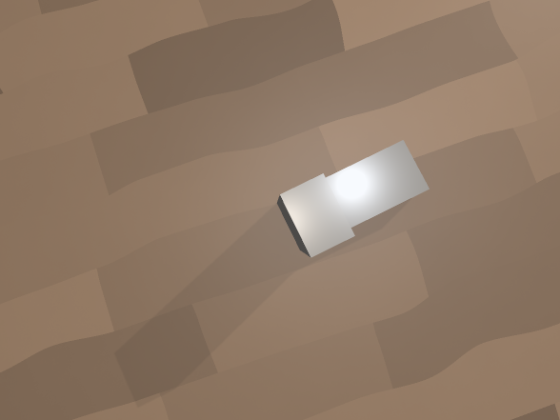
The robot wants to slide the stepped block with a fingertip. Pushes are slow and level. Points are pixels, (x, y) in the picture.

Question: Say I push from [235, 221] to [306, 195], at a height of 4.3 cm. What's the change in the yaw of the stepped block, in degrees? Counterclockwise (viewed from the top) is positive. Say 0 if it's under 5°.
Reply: -8
